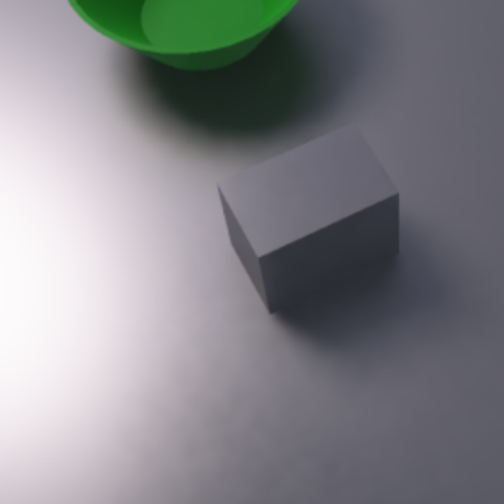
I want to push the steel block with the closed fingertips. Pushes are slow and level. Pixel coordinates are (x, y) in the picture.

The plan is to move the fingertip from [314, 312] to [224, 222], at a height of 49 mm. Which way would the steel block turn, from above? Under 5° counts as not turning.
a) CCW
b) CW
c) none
b
